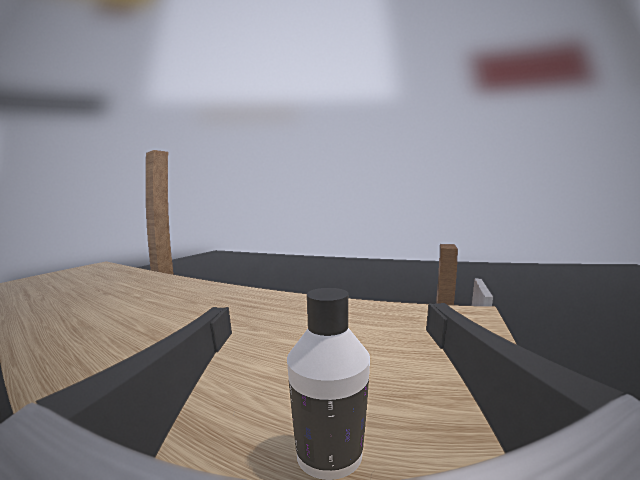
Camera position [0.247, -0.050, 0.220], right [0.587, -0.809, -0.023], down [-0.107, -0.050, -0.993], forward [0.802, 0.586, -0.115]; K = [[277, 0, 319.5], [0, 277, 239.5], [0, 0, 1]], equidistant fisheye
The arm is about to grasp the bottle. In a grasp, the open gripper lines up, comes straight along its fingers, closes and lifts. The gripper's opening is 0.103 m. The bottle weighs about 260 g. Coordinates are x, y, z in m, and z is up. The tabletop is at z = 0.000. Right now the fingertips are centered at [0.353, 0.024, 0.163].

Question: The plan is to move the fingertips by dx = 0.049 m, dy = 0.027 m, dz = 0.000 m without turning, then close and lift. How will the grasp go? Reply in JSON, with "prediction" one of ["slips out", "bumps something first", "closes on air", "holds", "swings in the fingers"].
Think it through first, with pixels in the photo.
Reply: Open fingertips: [263, 289] and [408, 286]
Their height above the table: 0.163 m
Way in: clear.
The fingers overlap it by 0.022 m from their tips.
Width at the pads: 0.027 m
Once gripped, the pads press on it head-on.
Weight: about 260 g
Center of mass: [329, 404]
The pads can hold that.
Answer: {"prediction": "holds"}
